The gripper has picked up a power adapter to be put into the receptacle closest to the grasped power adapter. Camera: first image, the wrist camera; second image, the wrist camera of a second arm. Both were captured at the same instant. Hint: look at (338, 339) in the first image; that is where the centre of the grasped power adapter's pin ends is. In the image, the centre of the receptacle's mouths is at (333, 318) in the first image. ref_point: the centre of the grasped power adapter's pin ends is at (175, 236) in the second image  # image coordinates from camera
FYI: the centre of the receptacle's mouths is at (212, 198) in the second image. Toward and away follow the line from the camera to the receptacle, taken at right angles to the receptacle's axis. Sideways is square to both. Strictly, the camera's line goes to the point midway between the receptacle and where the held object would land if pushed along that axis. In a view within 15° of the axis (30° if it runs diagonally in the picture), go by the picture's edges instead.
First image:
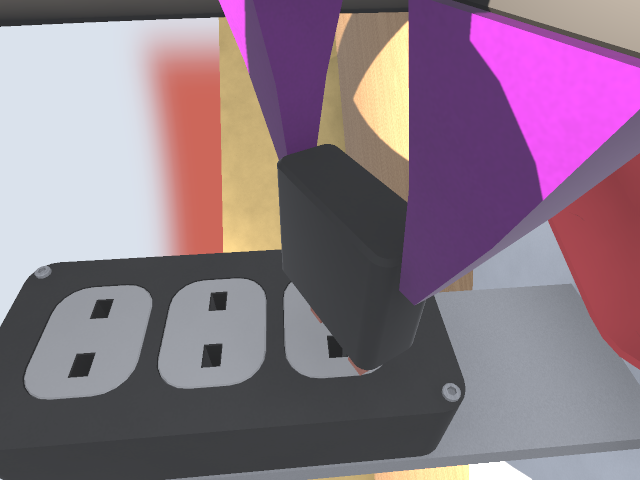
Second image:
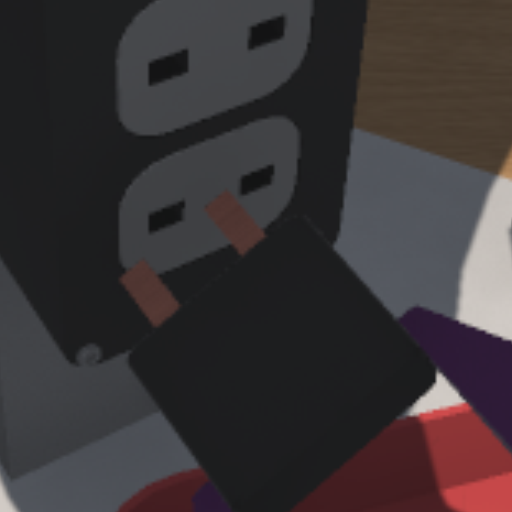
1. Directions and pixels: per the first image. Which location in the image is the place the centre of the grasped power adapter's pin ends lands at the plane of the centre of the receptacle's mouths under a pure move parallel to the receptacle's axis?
(338, 348)
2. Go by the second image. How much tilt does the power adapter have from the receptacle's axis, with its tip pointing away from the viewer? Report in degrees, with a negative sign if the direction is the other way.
-2
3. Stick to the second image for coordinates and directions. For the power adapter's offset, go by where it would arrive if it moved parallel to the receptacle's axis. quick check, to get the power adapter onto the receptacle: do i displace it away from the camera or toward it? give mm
away from the camera, 5 mm
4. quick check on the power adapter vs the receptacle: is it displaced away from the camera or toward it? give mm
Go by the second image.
toward the camera, 5 mm
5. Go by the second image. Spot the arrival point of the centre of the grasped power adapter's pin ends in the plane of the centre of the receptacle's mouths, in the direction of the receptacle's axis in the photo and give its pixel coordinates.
(162, 219)
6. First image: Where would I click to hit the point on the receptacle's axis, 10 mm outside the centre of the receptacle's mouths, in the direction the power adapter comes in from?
(334, 301)
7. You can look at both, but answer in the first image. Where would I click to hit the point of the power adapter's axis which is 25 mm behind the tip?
(343, 288)
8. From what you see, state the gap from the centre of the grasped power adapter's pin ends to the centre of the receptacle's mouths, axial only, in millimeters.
5 mm
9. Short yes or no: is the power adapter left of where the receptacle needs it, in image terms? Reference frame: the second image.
Yes
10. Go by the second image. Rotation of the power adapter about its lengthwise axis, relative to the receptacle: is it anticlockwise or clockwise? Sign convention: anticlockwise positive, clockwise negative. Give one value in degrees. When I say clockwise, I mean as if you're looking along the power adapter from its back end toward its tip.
27
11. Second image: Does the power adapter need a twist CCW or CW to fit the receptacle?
It needs a 27° twist CW.
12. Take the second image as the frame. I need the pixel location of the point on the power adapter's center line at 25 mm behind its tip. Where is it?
(242, 319)
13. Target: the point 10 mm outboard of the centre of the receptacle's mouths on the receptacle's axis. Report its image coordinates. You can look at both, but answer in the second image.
(236, 229)
